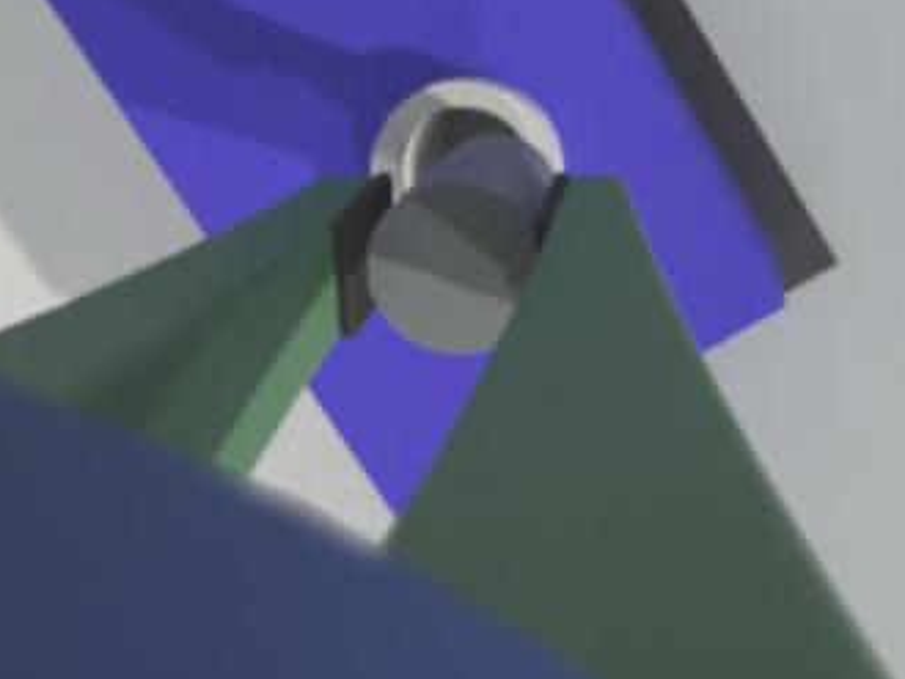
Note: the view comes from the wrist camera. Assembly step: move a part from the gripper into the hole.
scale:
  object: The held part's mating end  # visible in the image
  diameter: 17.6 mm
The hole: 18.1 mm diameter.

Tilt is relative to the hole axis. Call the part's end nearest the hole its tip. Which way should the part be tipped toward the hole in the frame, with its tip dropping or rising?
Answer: dropping
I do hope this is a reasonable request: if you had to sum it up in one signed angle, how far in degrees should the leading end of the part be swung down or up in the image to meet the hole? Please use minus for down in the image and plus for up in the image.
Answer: -4°
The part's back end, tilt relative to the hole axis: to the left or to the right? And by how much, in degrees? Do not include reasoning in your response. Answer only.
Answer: 0°
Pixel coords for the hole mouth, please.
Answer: [464, 174]
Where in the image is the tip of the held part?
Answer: [498, 192]
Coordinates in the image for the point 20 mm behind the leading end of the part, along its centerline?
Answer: [474, 236]
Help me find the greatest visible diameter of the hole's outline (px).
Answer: 139
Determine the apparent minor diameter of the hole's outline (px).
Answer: 133
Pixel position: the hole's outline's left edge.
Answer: [396, 174]
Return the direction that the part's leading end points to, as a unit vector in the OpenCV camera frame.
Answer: [0.00, -0.26, 0.97]
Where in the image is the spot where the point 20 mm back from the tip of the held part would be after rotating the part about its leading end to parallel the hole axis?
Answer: [472, 225]
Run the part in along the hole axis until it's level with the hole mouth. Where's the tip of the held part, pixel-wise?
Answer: [506, 182]
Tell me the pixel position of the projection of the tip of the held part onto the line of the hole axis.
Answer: [455, 184]
